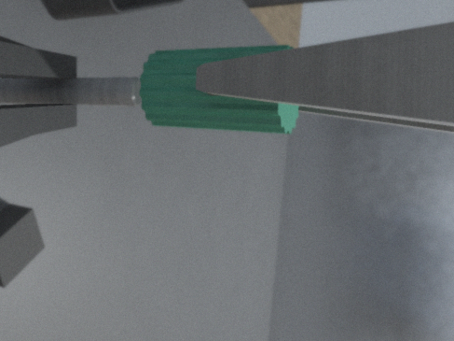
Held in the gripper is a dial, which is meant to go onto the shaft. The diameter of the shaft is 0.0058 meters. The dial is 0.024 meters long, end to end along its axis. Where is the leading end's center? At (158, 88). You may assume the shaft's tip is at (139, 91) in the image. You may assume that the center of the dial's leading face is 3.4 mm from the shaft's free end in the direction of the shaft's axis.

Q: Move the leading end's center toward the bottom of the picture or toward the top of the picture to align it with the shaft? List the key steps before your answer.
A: Leading end at (158, 88), shaft at (139, 91)
Gap along the axis ≈ 3.4 mm
Pushed straight on, it lands at (141, 88)
Its miss has a component of 3.5 px toward the top of the picture
Scale that way ≈ 5.07 px/mm
Offset = 3.5 / 5.07 = 0.7 mm
Answer: down
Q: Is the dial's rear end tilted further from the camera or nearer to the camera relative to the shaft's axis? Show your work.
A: If it were straight, the dial would be seen about 72° from end-on
It's seen about 62° from end-on
Its rear end leans 72 - 62 = 10° nearer to the camera, so its leading end points further from the camera
Answer: nearer
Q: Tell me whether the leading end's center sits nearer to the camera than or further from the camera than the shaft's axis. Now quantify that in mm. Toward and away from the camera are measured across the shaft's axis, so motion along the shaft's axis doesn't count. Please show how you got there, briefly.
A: Leading end at (158, 88), shaft at (139, 91)
Gap along the axis ≈ 3.4 mm
Pushed straight on, it lands at (141, 88)
Its miss has a component of 2.3 px further from the camera
Scale that way ≈ 1.74 px/mm
Offset = 2.3 / 1.74 = 1.3 mm
Answer: further, 1.3 mm
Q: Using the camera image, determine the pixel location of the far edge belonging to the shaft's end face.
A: (143, 91)
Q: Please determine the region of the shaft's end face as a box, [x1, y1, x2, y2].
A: [134, 79, 143, 104]
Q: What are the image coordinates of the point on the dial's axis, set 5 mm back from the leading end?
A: (182, 88)
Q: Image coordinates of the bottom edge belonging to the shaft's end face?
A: (139, 104)
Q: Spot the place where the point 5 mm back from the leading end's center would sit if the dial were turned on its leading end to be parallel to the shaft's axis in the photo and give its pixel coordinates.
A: (183, 88)
